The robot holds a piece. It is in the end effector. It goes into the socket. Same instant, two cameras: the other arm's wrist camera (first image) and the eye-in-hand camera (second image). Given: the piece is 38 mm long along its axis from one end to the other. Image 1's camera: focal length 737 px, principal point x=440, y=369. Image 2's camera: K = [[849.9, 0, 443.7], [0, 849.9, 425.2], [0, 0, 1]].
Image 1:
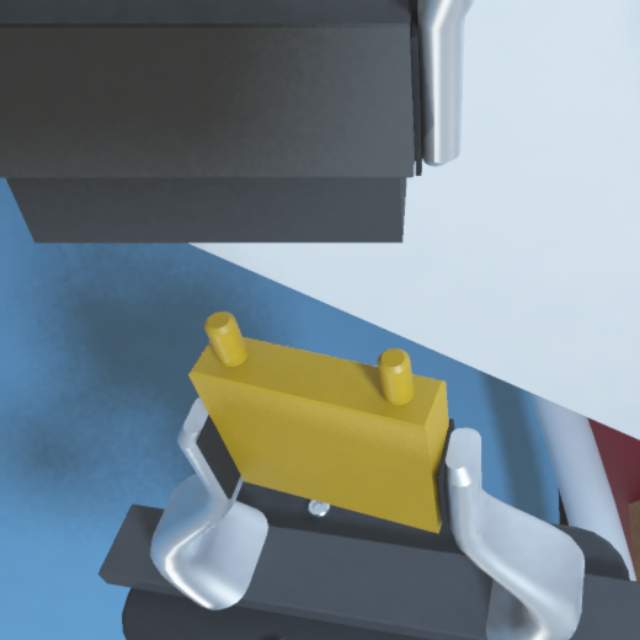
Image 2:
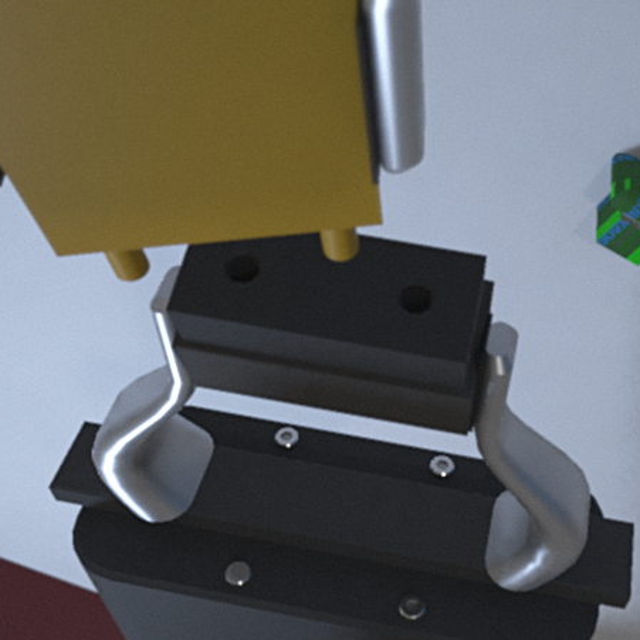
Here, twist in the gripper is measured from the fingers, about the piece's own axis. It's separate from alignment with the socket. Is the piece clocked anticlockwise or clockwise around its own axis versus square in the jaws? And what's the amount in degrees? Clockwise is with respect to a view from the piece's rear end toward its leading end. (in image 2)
6.9° anticlockwise

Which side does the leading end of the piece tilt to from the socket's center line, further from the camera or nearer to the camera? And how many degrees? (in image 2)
8.3° nearer

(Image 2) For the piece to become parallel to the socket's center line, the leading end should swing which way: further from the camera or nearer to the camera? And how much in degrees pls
8.3° further

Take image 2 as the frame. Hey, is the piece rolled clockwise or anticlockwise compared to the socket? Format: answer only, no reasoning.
anticlockwise

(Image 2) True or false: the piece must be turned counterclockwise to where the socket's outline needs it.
False

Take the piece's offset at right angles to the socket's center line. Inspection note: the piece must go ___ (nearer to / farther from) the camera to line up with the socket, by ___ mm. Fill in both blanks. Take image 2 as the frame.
Farther from, 2.9 mm

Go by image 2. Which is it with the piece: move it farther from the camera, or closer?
Move it farther from the camera, 2.9 mm.
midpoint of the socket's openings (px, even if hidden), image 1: x=234, y=203
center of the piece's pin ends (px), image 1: x=303, y=338
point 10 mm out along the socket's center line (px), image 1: x=249, y=270
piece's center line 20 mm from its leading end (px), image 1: x=329, y=425
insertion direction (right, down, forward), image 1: [0.00, -0.72, -0.69]
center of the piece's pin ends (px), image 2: x=238, y=260
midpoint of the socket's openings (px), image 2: x=328, y=282
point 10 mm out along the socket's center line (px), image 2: x=319, y=242
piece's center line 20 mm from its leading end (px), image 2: x=193, y=127
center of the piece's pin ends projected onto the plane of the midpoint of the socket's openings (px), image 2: x=262, y=320
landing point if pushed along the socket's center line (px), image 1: x=285, y=238

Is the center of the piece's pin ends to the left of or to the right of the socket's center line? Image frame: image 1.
right

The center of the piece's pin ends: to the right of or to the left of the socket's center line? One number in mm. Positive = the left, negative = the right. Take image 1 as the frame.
-5.0
